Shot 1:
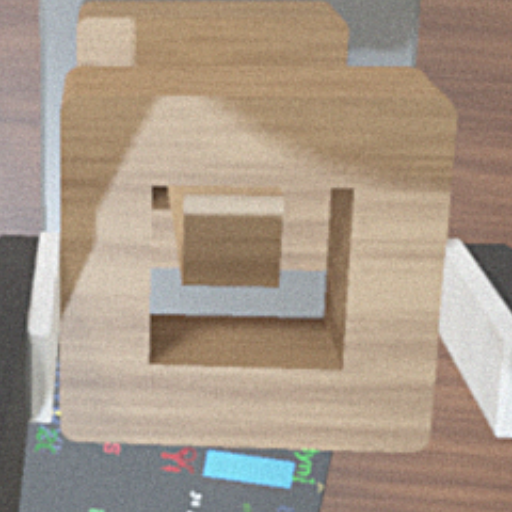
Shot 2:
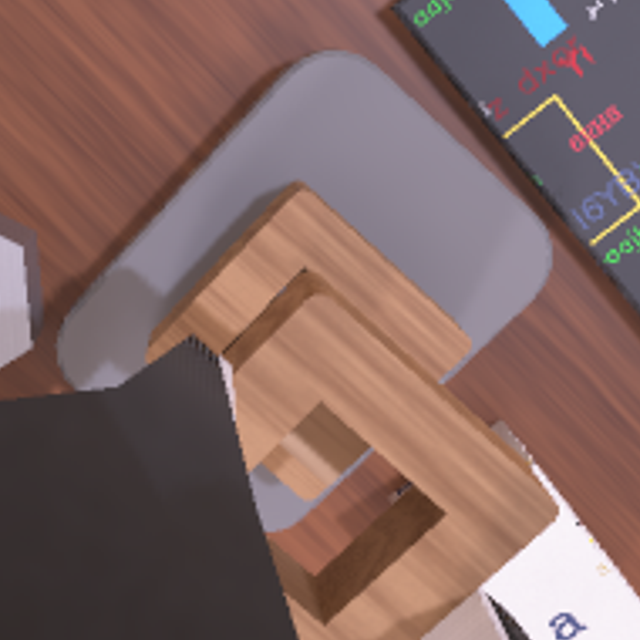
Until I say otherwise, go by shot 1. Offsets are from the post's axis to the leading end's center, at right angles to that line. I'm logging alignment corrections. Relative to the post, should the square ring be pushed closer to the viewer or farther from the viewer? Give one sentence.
It should be pushed farther from the viewer.
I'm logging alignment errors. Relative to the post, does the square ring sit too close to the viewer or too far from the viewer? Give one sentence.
It sits too close to the viewer.
